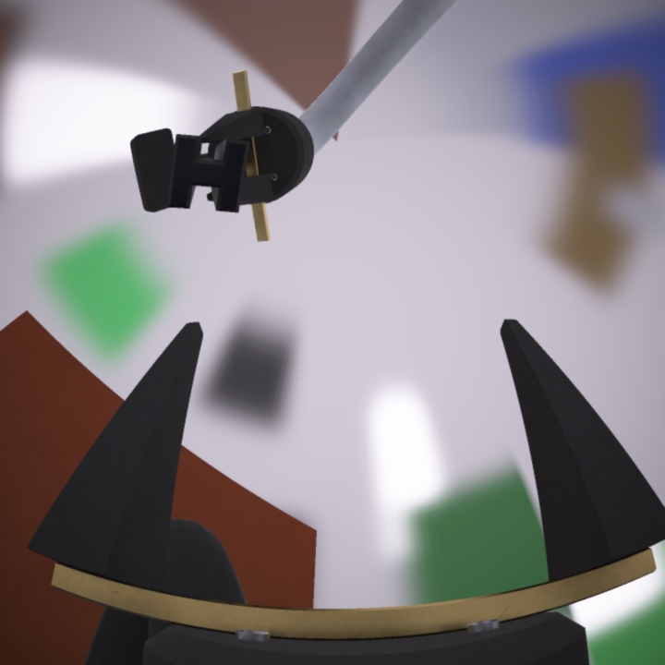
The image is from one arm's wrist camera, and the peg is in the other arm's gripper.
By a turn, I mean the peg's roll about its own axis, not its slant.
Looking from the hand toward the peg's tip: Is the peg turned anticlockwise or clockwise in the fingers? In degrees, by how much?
18 degrees anticlockwise

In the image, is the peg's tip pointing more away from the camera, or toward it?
Toward
